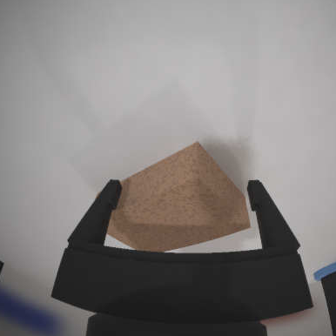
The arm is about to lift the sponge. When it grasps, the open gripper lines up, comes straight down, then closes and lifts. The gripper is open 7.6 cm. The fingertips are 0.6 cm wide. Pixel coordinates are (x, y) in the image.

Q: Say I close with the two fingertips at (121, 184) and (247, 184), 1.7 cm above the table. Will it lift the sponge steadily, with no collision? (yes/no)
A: no
